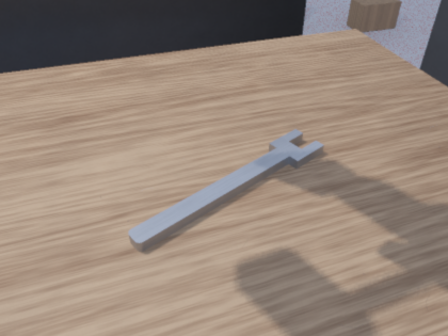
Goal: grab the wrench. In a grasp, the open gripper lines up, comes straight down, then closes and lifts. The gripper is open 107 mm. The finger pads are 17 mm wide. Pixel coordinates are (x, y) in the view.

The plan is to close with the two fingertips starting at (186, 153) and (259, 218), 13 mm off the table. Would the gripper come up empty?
Yes.
